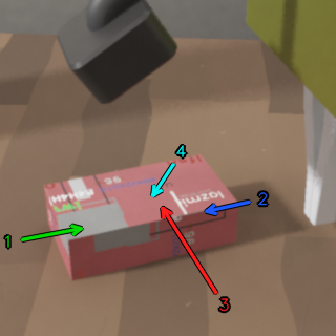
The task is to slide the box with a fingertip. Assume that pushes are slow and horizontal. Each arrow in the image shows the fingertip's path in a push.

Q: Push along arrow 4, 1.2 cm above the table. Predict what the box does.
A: It slides, and turns clockwise by about 5° (seen from above).
